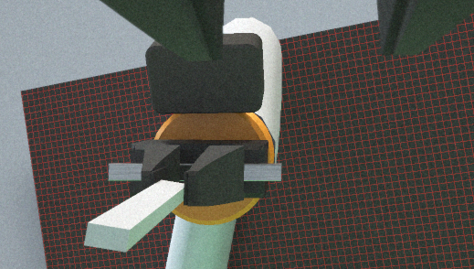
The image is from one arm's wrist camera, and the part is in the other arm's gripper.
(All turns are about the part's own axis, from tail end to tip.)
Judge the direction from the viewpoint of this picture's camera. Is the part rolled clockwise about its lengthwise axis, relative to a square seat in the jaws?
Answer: Yes

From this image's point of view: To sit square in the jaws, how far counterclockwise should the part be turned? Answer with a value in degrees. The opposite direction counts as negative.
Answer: 9

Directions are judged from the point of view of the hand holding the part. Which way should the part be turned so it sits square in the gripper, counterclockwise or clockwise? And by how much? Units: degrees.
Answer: Clockwise, 9°
